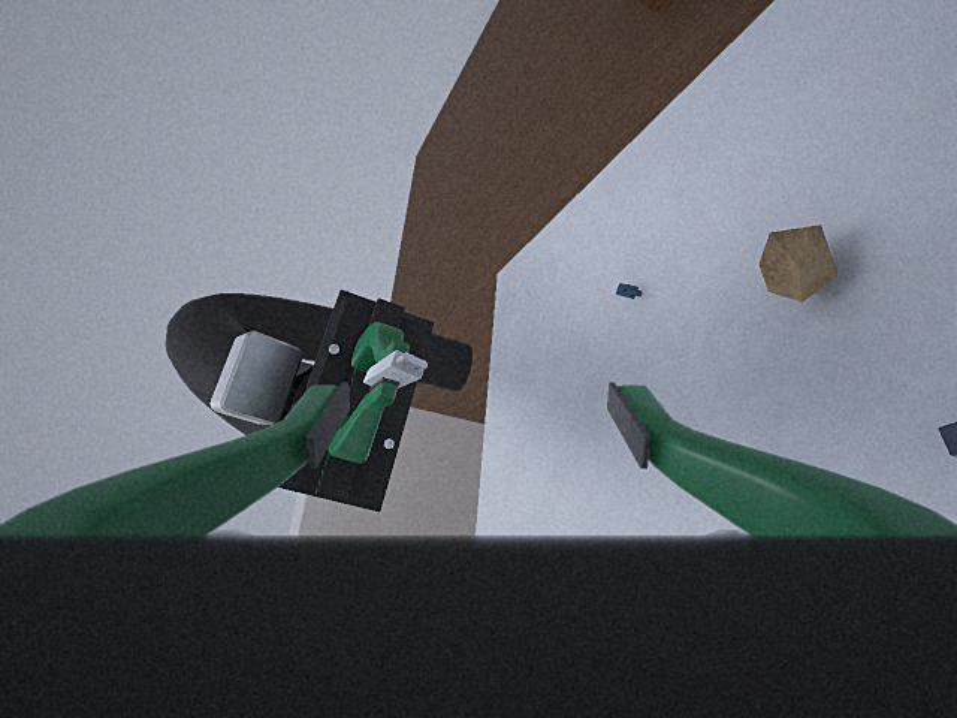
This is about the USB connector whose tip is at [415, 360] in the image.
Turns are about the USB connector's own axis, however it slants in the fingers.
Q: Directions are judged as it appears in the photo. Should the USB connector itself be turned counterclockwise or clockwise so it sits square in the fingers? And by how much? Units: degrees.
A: Counterclockwise, 5 degrees
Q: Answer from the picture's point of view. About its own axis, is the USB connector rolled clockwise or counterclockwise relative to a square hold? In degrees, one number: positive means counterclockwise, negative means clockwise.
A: -5
